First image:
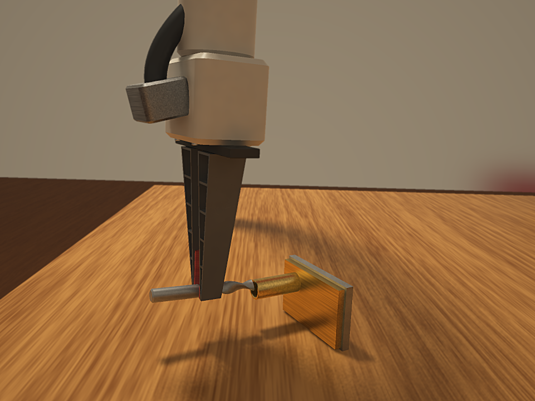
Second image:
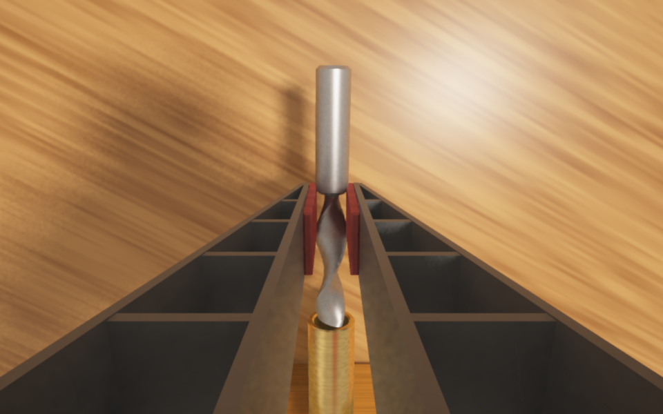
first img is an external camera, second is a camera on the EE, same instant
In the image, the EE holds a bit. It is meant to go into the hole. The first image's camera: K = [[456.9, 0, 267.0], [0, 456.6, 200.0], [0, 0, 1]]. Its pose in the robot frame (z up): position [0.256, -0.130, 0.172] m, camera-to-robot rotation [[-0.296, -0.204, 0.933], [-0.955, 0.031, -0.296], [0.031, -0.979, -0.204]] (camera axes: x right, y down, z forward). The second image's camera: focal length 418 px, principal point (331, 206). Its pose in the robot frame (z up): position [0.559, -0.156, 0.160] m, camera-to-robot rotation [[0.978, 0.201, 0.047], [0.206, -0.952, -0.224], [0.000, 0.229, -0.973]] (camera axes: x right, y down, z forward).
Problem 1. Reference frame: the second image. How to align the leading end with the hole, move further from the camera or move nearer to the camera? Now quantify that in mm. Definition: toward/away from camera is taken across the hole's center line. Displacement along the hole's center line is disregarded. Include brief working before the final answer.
The second image: leading end at (329, 320), hole at (331, 318)
The first image: leading end at (252, 284), hole at (253, 289)
Let g be the gap along the axis, d the offset away from the second image's camera, and s the offset to the right in the second image
s ≈ -0.4 mm
In the second image it looks -0.6 mm out along the axis: 0.88 g + 0.47 d = -0.6
In the first image it looks -3.8 mm across the axis (down is positive): 0.9 d - 0.43 s = -3.8
Solving: g = 1.7 mm, d = -4.4 mm
=> 4.4 mm further
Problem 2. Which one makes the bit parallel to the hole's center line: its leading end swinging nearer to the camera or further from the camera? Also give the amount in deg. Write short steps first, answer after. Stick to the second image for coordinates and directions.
Leading end at (329, 320)
50 mm back along its center line: (332, 167)
If it were straight, that would be at (329, 165)
The difference has a component of 1.5 px nearer to the camera
At about 0.46 px/mm, that's 1.5 / 0.46 = 3.3 mm
Its rear end leans asin(3.3 / 50) = 4° that way, so its leading end points further from the camera
=> 4° nearer
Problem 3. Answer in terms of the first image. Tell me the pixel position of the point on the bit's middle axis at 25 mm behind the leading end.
(222, 288)
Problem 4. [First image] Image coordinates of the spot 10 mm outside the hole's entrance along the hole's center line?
(242, 291)
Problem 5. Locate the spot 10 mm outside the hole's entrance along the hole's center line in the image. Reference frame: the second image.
(331, 291)
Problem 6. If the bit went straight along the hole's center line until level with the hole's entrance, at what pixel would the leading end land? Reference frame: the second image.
(329, 325)
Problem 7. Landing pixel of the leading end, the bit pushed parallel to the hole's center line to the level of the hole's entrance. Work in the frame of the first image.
(254, 284)
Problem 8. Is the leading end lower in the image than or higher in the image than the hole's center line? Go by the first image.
higher
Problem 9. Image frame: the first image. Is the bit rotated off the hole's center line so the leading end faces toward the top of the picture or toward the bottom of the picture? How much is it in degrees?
4° down
